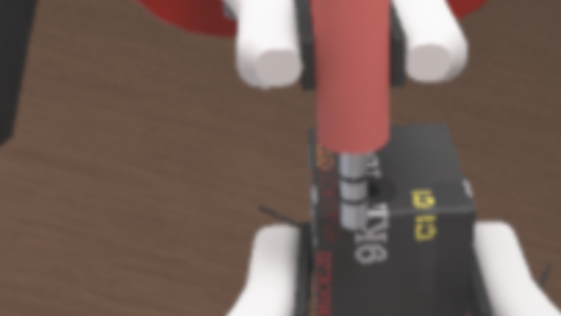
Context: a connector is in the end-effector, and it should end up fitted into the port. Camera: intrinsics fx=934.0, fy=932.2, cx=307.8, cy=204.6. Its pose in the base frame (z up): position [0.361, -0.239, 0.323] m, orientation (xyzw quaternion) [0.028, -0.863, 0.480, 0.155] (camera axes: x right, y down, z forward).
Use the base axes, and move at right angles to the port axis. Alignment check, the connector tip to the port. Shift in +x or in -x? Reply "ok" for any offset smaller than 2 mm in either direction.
-x
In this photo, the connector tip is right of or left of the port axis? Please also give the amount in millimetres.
2 mm left
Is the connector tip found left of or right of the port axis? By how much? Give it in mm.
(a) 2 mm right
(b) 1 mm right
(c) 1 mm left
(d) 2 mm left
d
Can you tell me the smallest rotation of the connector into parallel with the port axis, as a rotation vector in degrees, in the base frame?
[2, -1, -1]
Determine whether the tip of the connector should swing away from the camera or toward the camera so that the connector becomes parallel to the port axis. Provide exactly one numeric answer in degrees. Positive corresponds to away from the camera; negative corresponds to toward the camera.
-2
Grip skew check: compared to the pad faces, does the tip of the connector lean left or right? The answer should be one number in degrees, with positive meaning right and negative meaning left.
2
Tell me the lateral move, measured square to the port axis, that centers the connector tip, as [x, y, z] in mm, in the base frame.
[-2.8, -8.6, 1.0]
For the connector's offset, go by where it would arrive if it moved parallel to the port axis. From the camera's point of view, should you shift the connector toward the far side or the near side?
The far side
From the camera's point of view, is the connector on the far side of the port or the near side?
The near side
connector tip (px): (354, 224)
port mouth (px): (366, 190)
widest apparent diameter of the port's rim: 28 px
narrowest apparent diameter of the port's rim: 15 px
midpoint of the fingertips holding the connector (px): (353, 64)
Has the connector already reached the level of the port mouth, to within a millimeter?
yes
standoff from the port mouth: 0 mm
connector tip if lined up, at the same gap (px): (366, 189)
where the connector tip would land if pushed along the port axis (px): (354, 225)
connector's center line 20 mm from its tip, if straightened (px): (354, 91)
